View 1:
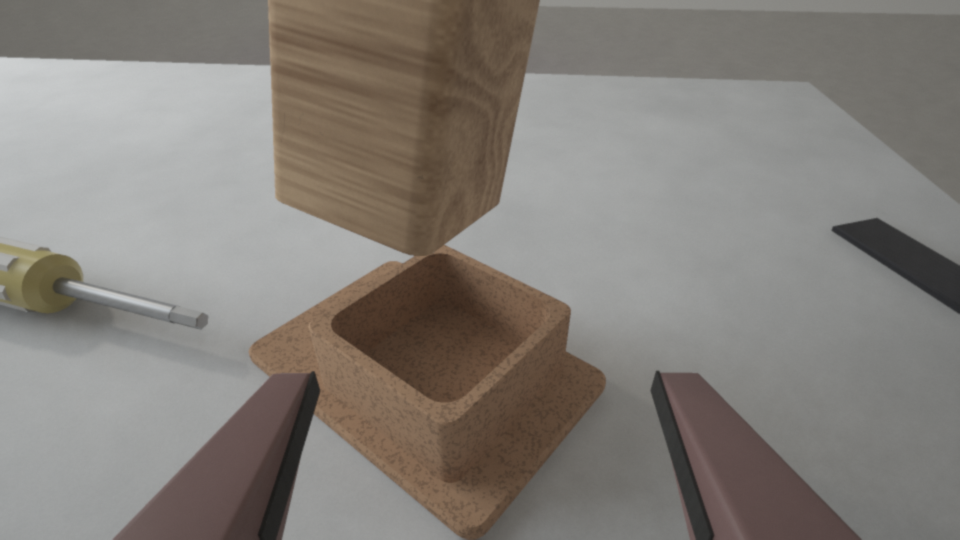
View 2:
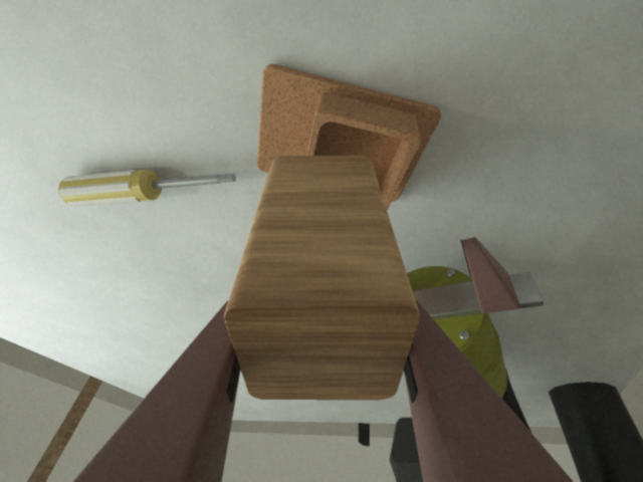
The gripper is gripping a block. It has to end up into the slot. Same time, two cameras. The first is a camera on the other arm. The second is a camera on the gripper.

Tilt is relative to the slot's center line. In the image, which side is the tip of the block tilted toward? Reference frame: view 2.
Left

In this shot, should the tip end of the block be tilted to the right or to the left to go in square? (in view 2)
It should be tilted to the right.

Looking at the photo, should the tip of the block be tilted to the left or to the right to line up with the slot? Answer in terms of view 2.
To the right.

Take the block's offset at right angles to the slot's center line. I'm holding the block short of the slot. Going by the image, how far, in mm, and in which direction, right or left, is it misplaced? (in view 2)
14.0 mm, left

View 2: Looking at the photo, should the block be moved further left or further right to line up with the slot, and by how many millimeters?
Further right, 14.0 mm

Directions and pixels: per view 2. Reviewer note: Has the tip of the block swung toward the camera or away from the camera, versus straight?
The tip has swung 9° away from the camera.

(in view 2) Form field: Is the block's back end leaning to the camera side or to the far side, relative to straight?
The back end leans 9° to the camera side.

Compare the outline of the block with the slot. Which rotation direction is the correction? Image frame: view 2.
Clockwise

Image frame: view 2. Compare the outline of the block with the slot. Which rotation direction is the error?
Counterclockwise

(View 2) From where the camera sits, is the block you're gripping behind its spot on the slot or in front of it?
In front
